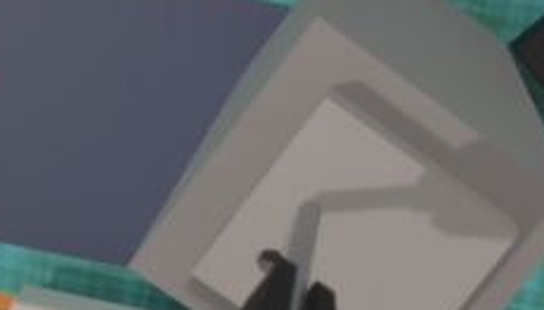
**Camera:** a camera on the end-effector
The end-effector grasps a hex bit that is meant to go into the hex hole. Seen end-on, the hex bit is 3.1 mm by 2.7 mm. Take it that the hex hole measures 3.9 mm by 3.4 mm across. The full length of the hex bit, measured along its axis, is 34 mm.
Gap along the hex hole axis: 1.7 mm
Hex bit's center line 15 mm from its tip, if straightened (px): [300, 254]
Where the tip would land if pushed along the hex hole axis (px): [311, 204]
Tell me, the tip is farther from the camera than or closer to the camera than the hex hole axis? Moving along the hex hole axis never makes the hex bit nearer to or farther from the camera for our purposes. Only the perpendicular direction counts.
Closer
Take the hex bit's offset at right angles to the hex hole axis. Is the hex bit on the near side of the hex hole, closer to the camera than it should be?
Yes
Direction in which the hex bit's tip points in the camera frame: [-0.02, -0.27, 0.96]
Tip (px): [310, 209]
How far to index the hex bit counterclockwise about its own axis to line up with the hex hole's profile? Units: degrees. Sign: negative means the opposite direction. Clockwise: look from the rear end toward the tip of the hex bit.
+10
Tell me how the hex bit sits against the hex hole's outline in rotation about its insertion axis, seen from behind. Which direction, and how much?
Clockwise, 10 degrees
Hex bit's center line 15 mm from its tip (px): [298, 265]
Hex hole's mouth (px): [270, 261]
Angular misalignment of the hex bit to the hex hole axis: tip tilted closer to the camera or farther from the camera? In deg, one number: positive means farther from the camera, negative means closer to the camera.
-5
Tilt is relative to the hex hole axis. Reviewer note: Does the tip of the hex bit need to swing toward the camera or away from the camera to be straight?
The tip needs to swing 5° away from the camera.
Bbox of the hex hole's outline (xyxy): [256, 249, 284, 273]
